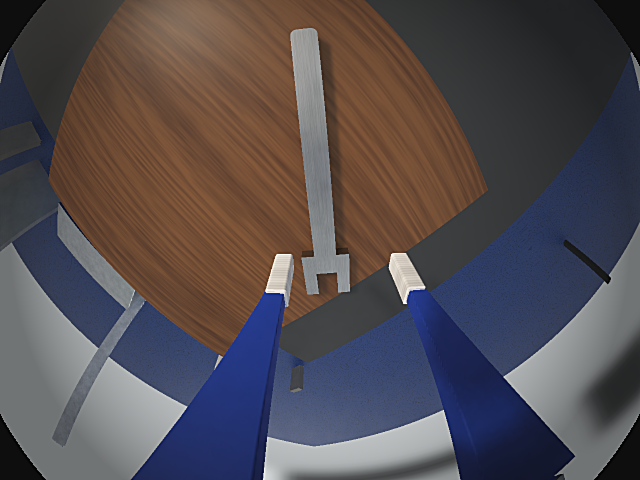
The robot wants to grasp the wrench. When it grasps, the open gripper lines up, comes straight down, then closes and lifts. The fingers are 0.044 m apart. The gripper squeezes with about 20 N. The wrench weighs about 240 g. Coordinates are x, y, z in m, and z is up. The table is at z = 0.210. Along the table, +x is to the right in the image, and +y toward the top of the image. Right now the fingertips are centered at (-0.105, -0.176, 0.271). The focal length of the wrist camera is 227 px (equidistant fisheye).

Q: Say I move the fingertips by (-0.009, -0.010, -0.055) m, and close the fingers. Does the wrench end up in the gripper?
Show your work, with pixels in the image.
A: Open fingertips: (288, 228) and (353, 228)
Their height above the table: 0.005 m
Way in: clear.
The fingers overlap it by 0.004 m from their tips.
Width at the pads: 0.015 m
Once gripped, the pads press on it head-on.
Weight: about 240 g
Center of mass: (319, 187), 0.028 m horizontally from the middle of where it's gripped
The pads can hold that.
Answer: Yes

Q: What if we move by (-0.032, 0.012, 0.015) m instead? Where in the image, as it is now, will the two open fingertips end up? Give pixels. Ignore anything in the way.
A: (208, 256) and (319, 257)

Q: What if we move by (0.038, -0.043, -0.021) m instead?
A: (360, 299) and (422, 295)
